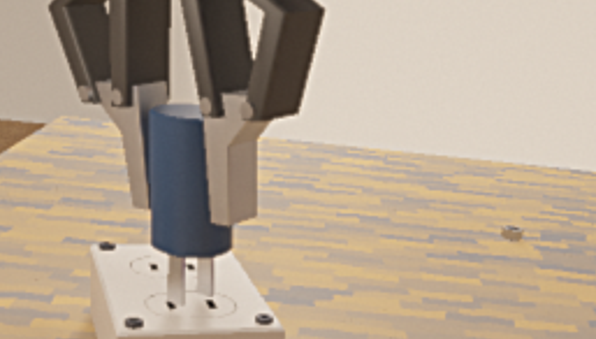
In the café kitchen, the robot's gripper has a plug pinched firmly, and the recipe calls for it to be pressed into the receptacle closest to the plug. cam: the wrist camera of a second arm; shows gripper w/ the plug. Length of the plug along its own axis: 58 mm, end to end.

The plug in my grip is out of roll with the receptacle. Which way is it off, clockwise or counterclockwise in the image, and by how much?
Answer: Counterclockwise, by 35°.
